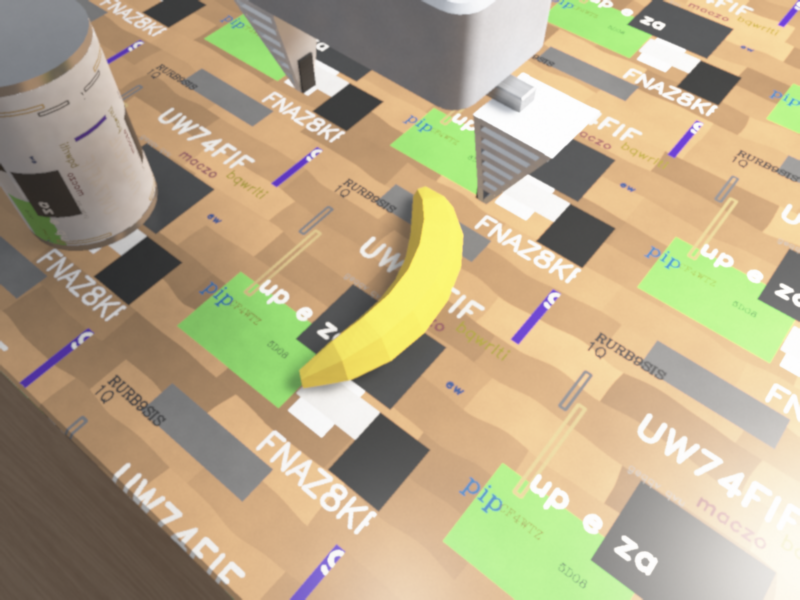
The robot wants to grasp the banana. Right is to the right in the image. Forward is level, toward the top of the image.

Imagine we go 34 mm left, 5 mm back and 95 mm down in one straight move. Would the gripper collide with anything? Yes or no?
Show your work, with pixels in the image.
Path of the gripper's tip: [390, 138] to [327, 284]
Height above the table: 104 mm to 9 mm
After 85 mm, a finger hits the banana at [411, 310].
Answer: Yes
